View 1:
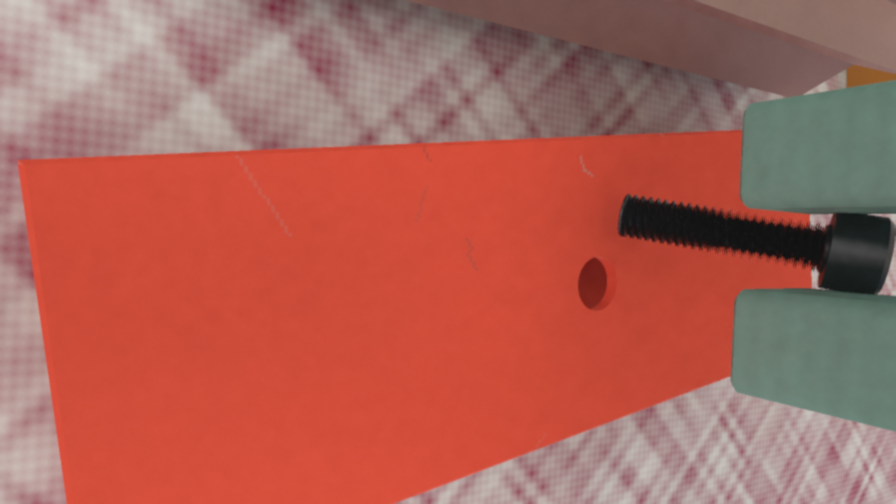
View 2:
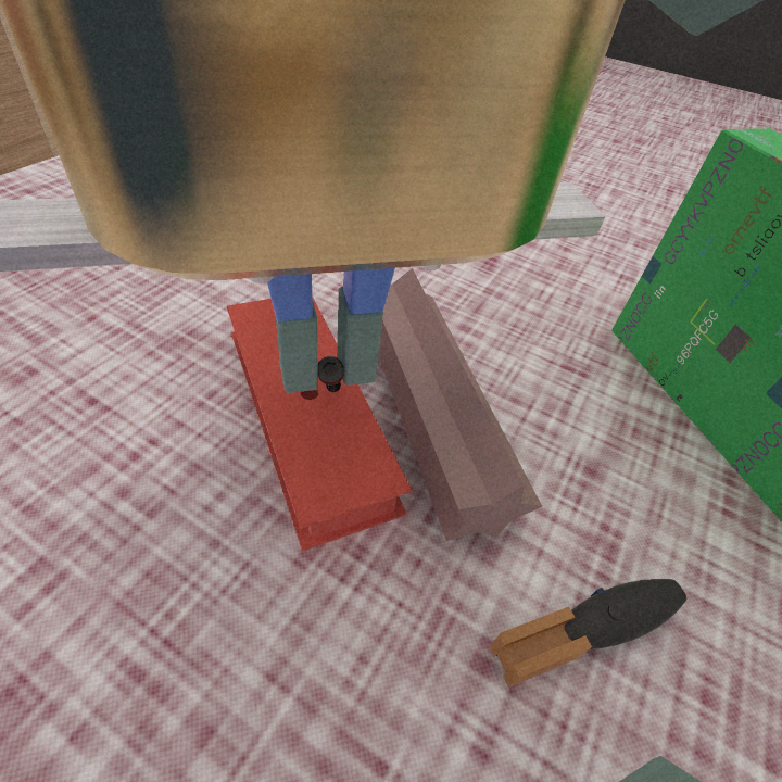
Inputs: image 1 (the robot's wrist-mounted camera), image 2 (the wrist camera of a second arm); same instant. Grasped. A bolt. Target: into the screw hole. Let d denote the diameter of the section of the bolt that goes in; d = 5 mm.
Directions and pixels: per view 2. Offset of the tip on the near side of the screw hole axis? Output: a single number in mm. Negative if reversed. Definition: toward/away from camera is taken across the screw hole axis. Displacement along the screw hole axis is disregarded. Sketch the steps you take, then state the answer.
View 2: tip at [333, 385], screw hole at [309, 392]
View 1: tip at [623, 214], screw hole at [597, 283]
Let g be the gap along the axis, d the offset away from view 2's camera, and s the offset to the right in view 2
s ≈ 7.9 mm
In view 2 it looks 2.1 mm out along the axis: 0.67 g + 0.74 d - 0.03 s = 2.1
In view 1 it looks 1.9 mm out along the axis: 0.72 g - 0.69 d + 0.05 s = 1.9
Solving: g = 2.7 mm, d = 0.7 mm
So: -0.7
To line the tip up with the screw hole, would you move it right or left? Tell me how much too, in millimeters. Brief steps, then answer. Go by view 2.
Tip at [333, 385], screw hole at [309, 392]
Gap along the axis ≈ 2.8 mm
Pushed straight in, it lands at [333, 390]
Its miss has a component of 23.8 px right
Scale that way ≈ 3.01 px/mm
Offset = 23.8 / 3.01 = 7.9 mm
So: Left, 7.9 mm
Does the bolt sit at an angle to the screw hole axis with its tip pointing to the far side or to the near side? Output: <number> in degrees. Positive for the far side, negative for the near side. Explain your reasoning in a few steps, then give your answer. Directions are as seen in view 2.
If it were straight, the bolt would be seen about 43° from end-on
It's seen about 11° from end-on
Its back end leans 43 - 11 = 32° to the near side, so its tip points to the far side
So: +32
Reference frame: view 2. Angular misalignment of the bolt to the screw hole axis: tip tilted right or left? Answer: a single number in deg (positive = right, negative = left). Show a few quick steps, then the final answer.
Tip at [333, 385]
20 mm back along its center line: [330, 372]
If it were straight, that would be at [334, 340]
The difference has a component of 4.2 px left
At about 3.38 px/mm, that's 4.2 / 3.38 = 1.2 mm
Its back end leans asin(1.2 / 20) = 3° that way, so its tip points right
So: +3
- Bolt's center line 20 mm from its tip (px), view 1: [829, 249]
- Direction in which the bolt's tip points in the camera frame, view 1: [-0.88, -0.19, 0.44]
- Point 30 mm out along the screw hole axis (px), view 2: [307, 322]
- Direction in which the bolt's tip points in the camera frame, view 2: [-0.07, 0.17, 0.98]
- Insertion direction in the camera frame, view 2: [-0.09, 0.67, 0.74]
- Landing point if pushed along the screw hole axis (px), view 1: [604, 215]
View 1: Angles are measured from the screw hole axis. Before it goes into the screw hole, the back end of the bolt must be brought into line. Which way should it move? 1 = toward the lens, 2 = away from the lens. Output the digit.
1
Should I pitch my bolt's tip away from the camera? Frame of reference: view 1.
Yes.
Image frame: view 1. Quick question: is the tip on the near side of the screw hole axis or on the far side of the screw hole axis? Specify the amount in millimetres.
Far side, 0.5 mm
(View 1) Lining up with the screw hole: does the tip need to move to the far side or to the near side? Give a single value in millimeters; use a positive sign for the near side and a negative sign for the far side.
+0.5
